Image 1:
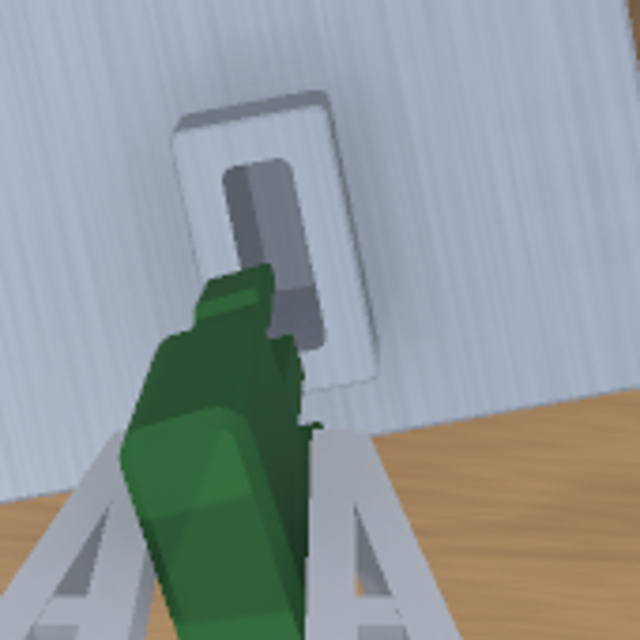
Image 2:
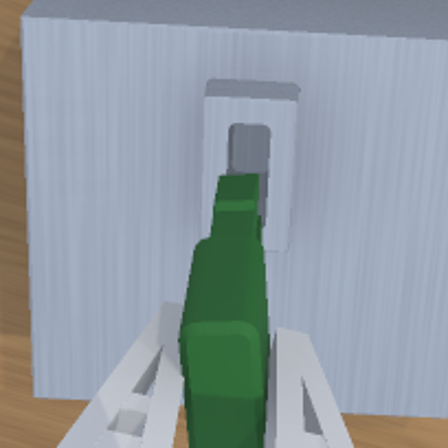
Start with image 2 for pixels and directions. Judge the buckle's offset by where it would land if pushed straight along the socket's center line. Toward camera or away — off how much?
3 mm toward the camera.
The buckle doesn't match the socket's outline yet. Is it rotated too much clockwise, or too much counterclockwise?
It's rotated too much counterclockwise.
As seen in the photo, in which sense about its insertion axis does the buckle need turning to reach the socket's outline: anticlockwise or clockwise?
clockwise
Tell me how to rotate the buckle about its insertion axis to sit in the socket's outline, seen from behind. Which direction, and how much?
Clockwise, 6 degrees
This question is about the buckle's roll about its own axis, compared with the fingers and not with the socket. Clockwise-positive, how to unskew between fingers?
+17°
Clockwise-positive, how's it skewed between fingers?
-17°
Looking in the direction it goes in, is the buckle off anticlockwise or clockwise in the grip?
anticlockwise
